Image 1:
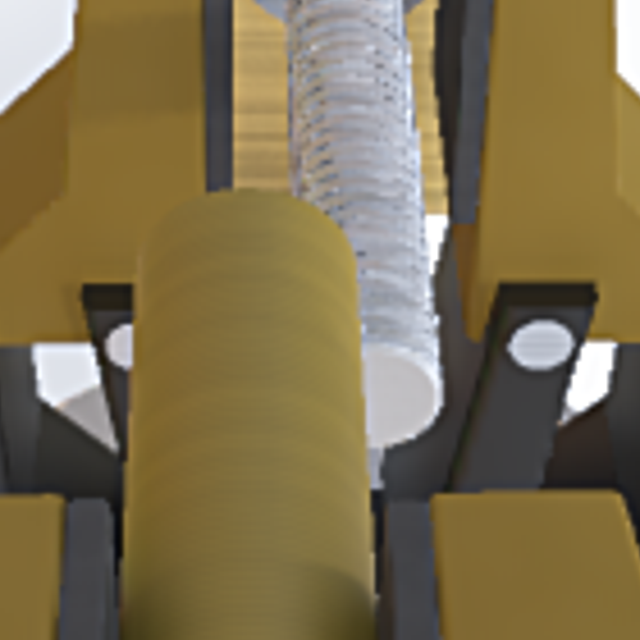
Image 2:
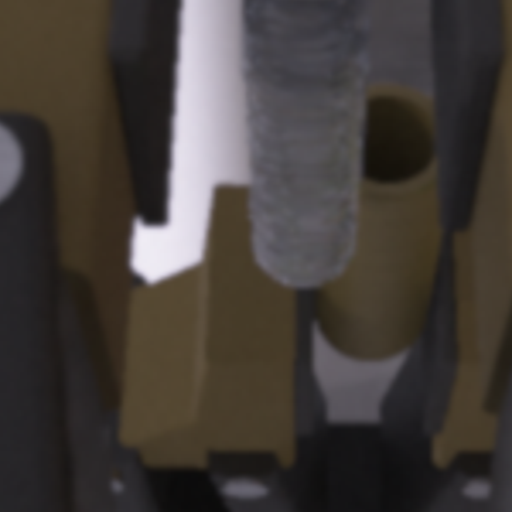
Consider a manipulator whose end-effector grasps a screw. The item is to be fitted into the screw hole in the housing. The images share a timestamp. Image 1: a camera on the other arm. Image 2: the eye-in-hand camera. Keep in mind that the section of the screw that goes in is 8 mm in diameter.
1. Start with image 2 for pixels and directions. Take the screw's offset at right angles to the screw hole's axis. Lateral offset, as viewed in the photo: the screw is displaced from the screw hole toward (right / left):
Left

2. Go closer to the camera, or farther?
Farther.

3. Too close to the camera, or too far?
Too close.

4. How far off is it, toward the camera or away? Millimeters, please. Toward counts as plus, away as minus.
+9.9 mm
